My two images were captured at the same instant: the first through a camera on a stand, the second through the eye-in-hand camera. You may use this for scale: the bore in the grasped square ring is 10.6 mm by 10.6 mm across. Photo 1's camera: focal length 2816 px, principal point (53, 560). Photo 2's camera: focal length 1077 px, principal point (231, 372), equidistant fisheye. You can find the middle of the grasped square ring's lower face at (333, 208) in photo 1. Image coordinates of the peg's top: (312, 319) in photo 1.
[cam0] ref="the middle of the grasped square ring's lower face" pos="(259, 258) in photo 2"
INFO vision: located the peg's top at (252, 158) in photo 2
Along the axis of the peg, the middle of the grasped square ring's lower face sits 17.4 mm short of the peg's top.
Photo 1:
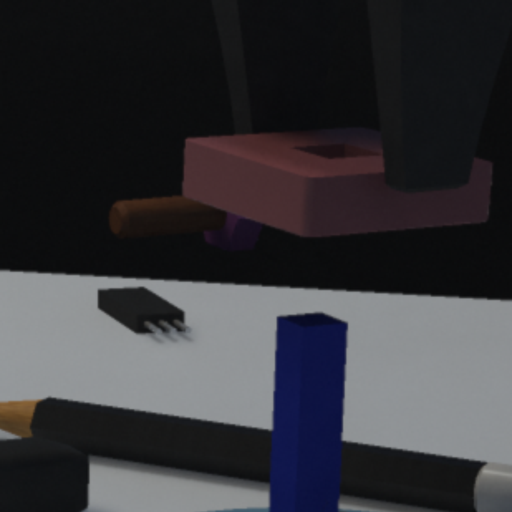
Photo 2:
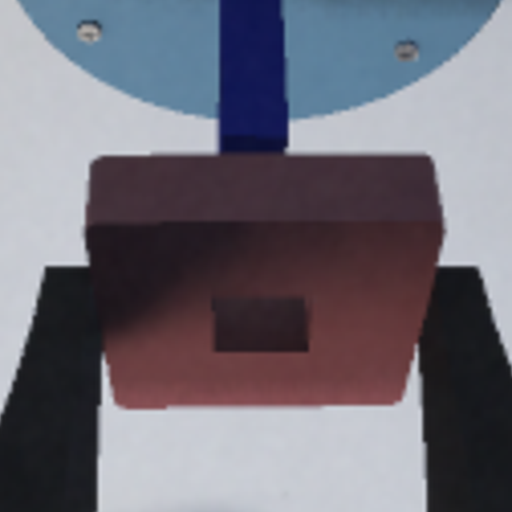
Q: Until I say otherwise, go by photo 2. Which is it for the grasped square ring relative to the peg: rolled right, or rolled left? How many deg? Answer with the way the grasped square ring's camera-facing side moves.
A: 4.6° left
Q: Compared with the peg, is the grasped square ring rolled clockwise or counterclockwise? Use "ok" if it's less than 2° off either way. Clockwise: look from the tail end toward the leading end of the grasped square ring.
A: Counterclockwise
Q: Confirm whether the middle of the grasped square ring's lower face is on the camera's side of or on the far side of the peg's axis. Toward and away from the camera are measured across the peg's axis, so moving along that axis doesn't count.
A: Camera's side
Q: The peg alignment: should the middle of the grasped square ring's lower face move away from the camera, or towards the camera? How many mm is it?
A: 2.7 mm away
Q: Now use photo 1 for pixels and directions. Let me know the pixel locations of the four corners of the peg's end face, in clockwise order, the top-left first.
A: (276, 316), (321, 312), (347, 322), (302, 327)
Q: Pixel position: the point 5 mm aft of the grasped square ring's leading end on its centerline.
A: (335, 176)
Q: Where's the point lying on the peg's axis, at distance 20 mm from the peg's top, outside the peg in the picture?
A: (317, 192)
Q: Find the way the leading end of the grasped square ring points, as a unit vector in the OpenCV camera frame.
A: [-0.03, 0.95, 0.31]
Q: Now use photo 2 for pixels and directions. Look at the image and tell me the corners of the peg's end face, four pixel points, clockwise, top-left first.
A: (222, 134), (289, 138), (281, 182), (217, 178)
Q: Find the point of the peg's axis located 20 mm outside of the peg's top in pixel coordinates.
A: (254, 292)
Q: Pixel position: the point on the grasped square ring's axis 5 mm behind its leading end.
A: (261, 295)
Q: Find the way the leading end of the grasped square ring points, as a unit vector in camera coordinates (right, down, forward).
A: [-0.01, -0.85, 0.53]
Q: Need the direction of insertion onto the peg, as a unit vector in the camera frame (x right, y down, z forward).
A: [0.00, -0.86, 0.51]
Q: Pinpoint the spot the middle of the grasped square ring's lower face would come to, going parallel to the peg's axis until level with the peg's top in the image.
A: (257, 143)
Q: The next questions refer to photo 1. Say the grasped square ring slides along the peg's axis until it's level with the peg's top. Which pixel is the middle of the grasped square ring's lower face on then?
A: (328, 318)
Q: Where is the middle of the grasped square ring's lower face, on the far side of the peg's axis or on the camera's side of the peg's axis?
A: Far side
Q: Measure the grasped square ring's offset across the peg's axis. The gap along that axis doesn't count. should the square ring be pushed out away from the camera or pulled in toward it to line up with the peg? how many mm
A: pulled in toward the camera, 1.1 mm
